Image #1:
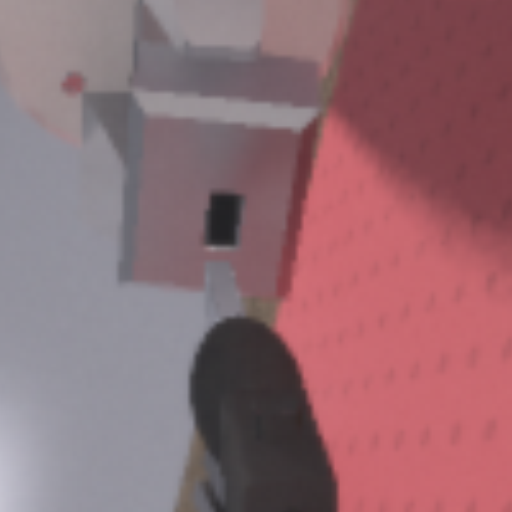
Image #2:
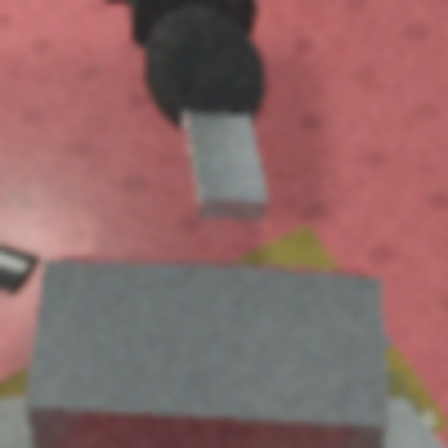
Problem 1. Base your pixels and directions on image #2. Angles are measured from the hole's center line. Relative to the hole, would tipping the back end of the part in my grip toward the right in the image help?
Yes

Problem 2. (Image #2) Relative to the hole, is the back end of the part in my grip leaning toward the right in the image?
No

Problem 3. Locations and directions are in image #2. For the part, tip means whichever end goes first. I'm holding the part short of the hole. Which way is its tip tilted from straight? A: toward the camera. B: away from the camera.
A

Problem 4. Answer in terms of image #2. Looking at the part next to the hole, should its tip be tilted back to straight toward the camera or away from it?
Its tip should be tilted back away from the camera.
